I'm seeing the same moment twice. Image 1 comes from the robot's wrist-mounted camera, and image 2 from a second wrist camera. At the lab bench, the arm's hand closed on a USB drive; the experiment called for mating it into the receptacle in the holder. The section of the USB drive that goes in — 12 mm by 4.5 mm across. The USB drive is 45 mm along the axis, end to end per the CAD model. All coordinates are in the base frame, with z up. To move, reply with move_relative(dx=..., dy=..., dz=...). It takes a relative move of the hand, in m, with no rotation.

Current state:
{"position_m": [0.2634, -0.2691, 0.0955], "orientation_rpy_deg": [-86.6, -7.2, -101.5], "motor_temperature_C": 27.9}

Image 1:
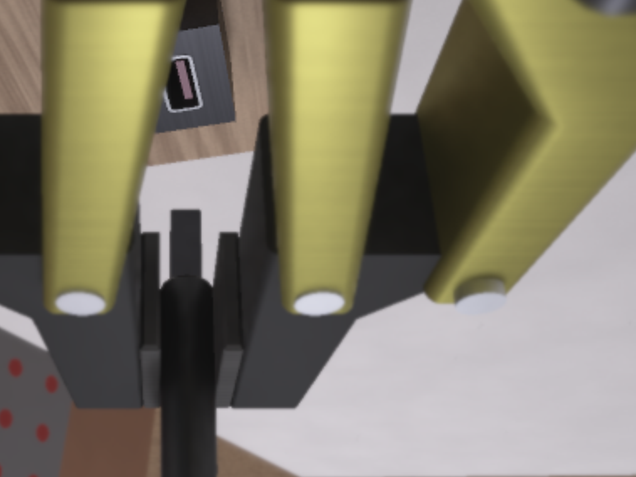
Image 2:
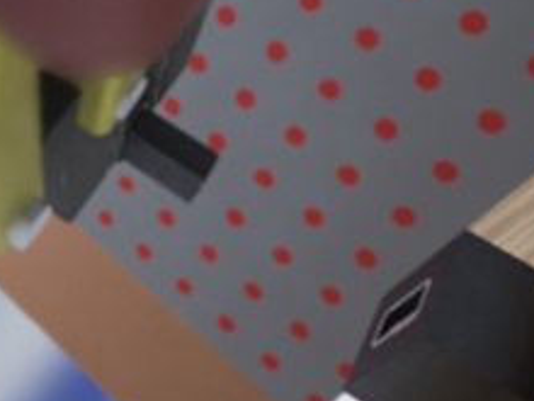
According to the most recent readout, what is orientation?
[-86.6, -7.2, -101.5]
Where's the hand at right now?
[0.2634, -0.2691, 0.0955]
